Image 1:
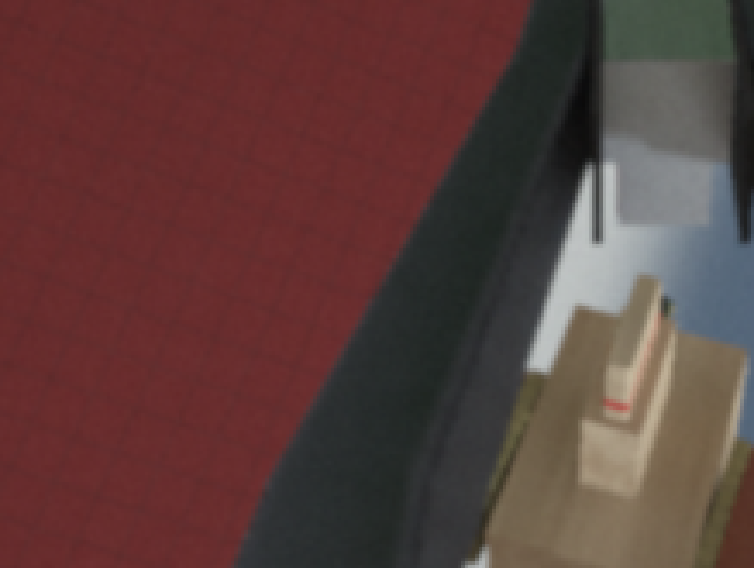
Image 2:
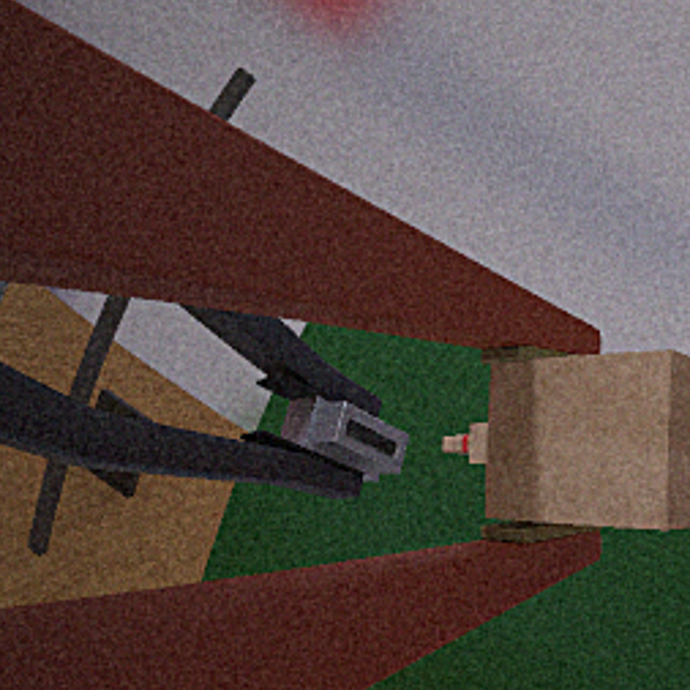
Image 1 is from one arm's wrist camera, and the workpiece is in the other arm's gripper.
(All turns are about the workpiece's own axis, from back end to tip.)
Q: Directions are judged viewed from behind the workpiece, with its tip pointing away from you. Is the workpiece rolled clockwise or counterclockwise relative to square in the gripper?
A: Clockwise
